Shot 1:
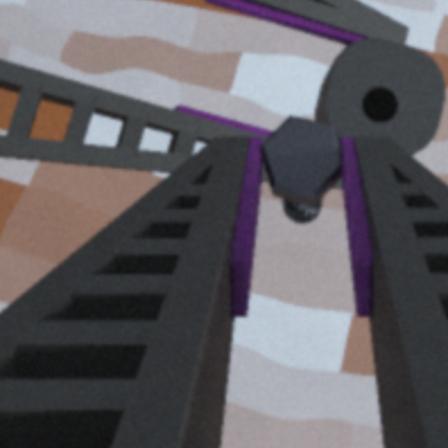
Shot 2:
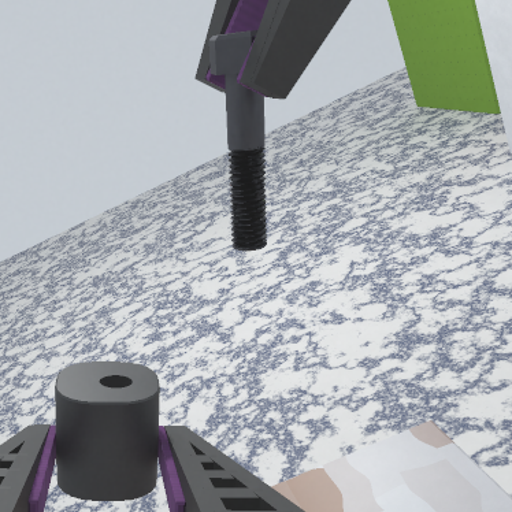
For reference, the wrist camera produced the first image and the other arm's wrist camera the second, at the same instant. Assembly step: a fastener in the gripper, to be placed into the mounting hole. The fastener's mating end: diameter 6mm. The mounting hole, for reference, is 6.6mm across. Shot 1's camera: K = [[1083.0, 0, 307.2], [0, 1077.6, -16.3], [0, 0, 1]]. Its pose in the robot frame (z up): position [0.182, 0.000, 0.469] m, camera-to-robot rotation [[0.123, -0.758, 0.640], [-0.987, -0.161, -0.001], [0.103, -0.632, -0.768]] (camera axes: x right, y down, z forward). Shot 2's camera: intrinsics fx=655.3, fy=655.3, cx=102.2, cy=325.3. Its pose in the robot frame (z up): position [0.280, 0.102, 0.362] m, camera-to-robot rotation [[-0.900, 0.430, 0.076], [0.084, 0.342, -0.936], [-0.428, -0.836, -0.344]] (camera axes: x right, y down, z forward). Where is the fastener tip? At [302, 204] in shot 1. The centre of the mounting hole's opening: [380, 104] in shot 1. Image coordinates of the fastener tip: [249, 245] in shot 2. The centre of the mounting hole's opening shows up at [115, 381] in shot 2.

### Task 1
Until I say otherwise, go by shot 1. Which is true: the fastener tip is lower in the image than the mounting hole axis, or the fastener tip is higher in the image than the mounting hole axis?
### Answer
Lower
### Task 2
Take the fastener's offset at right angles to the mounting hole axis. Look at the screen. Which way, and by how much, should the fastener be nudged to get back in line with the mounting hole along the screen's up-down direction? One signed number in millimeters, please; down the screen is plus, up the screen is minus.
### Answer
-18.8 mm
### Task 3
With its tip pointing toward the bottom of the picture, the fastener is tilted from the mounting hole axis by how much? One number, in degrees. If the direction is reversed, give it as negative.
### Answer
8.2
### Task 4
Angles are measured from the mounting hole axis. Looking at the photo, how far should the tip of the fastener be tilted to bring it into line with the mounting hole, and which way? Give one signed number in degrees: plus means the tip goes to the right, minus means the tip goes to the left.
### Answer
-4.1°
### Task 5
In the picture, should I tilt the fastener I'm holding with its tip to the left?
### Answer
Yes
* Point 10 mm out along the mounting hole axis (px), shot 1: [388, 97]
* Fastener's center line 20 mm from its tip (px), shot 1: [302, 177]
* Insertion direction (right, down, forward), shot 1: [-0.08, 0.23, 0.97]
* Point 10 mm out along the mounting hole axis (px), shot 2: [116, 334]
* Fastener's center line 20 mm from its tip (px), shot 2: [245, 124]
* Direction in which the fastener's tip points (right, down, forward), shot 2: [0.12, 0.91, 0.40]
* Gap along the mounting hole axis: 29.6 mm
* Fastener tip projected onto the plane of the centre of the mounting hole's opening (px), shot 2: [237, 405]
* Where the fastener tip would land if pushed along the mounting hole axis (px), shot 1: [290, 210]
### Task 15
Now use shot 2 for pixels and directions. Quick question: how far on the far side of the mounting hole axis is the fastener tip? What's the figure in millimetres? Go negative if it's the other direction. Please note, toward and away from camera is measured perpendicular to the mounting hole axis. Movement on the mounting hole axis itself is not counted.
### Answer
-8.5
